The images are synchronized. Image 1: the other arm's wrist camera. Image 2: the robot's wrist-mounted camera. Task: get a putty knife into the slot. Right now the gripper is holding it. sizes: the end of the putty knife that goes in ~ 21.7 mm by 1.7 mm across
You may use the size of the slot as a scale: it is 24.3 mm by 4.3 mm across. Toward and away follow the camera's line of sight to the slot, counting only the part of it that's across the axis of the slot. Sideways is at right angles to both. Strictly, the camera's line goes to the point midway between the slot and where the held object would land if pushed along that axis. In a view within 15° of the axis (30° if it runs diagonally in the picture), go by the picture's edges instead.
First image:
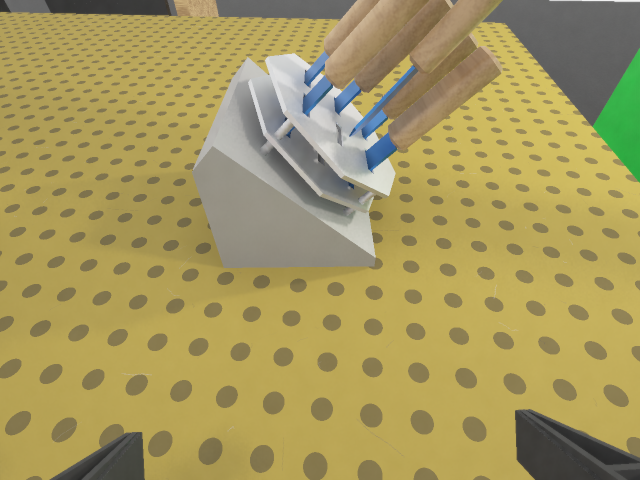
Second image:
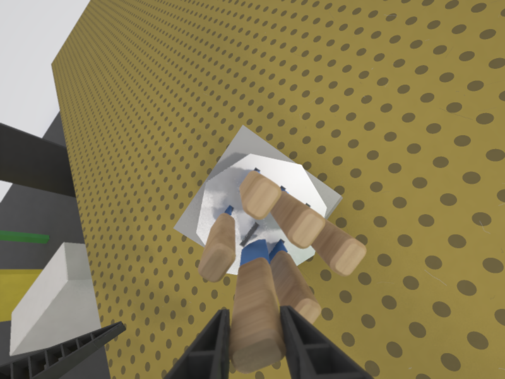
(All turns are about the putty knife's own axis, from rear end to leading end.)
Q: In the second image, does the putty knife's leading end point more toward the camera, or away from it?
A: away

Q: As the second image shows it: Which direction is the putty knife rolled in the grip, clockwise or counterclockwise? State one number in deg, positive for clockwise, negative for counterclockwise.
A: -22.7
